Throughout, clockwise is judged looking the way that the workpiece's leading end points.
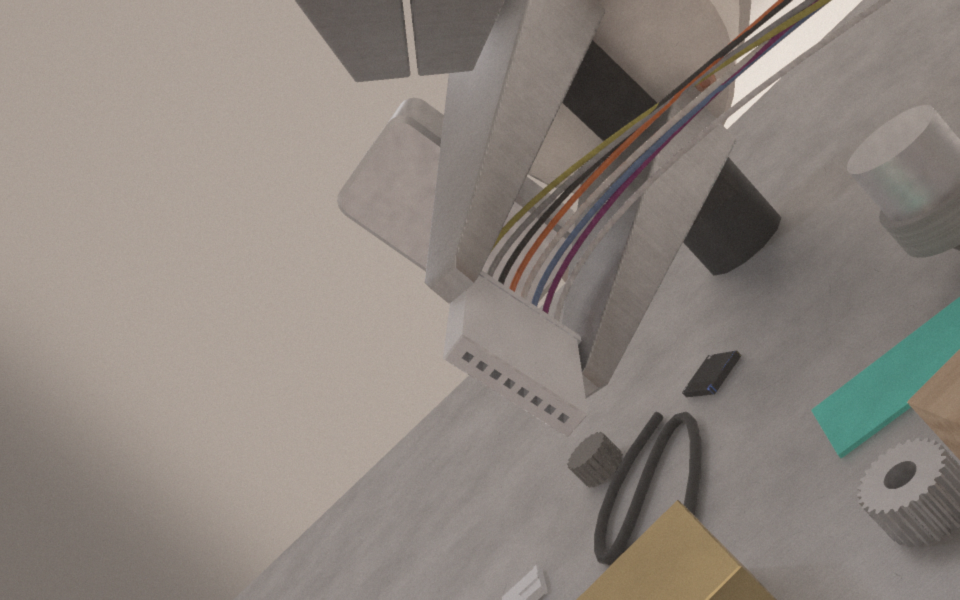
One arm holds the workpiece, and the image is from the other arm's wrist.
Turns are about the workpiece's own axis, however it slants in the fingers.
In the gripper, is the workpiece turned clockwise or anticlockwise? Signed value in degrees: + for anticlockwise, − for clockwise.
-7
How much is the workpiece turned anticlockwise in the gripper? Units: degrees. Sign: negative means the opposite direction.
-7
